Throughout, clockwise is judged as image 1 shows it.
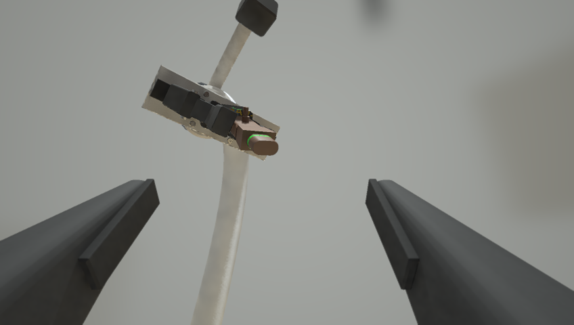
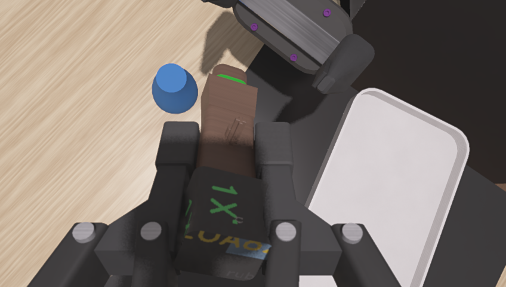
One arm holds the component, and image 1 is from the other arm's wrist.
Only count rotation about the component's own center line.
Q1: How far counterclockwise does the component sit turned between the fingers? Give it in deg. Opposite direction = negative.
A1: 20.2
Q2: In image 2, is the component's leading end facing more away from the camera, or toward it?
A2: Away
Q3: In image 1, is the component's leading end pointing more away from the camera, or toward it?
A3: Toward
